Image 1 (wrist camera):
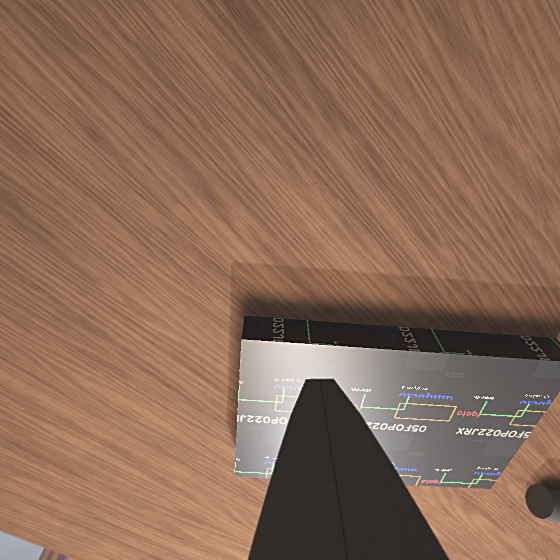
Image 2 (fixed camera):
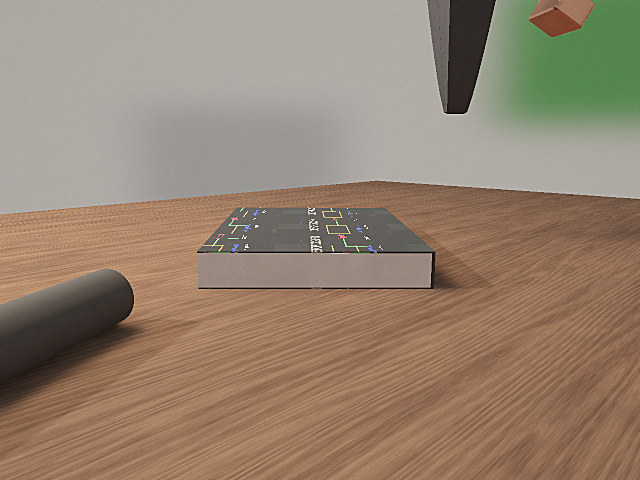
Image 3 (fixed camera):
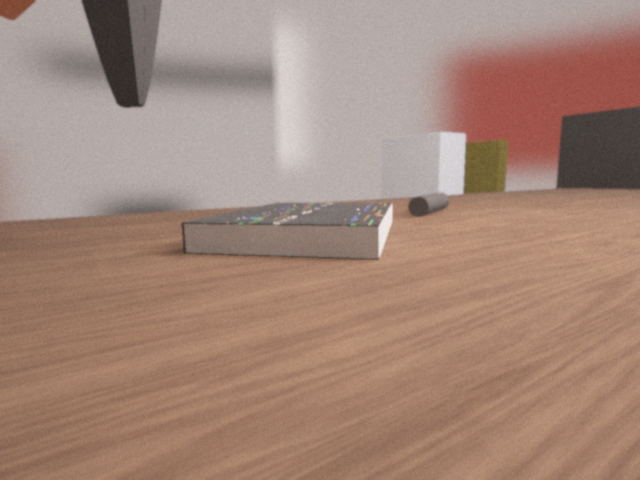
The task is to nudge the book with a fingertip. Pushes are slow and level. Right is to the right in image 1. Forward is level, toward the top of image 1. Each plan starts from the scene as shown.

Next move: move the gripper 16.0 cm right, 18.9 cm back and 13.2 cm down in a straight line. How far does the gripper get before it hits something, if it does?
About 18.2 cm

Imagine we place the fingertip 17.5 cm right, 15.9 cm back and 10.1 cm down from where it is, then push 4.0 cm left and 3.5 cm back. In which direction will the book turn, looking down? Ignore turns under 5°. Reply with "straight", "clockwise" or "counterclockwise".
clockwise

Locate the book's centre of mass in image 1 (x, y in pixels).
[382, 412]
